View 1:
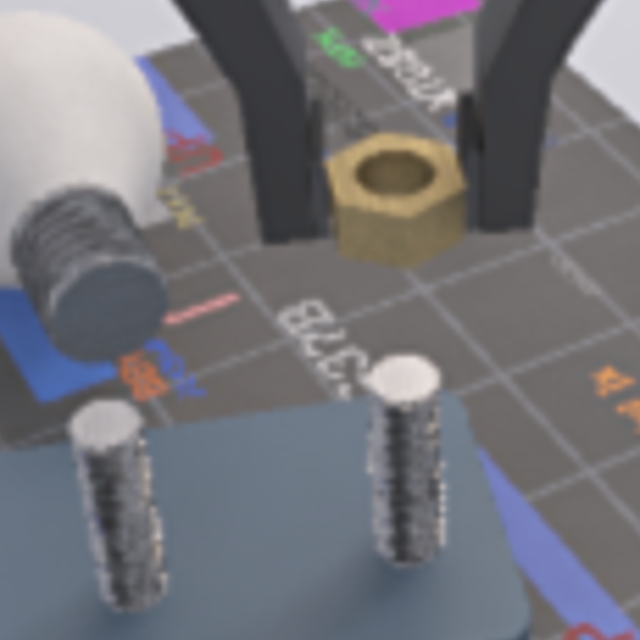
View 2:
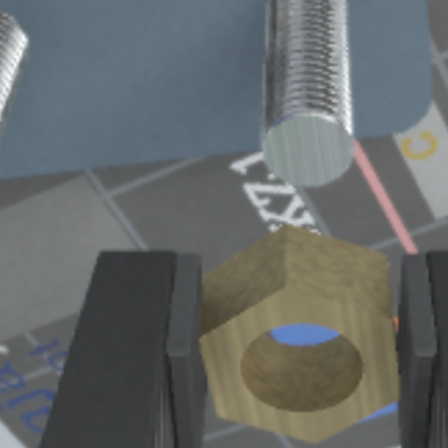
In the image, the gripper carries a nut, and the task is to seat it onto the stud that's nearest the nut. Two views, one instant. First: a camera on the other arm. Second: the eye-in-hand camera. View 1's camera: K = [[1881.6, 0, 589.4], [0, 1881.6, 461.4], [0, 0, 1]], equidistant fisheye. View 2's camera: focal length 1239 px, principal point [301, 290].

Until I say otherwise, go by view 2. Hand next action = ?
Move the nut 1 mm right and 1 mm farther from the camera. Then guide it straight on.

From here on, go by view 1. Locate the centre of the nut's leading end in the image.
[395, 227]

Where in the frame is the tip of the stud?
[404, 378]

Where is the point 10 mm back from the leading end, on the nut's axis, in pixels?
[394, 174]

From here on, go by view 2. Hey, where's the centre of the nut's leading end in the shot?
[301, 302]

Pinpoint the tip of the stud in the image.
[307, 152]

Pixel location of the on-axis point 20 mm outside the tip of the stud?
[308, 252]

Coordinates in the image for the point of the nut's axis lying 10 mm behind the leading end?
[301, 368]

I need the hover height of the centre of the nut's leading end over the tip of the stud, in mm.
30 mm

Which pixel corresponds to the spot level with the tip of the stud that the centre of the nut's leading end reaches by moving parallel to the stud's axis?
[301, 144]

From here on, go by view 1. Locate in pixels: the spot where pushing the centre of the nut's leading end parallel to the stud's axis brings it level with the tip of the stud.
[398, 373]

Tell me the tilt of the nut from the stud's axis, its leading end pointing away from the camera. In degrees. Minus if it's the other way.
0

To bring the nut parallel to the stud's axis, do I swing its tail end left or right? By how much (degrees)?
0°

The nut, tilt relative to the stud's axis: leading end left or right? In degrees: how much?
0°
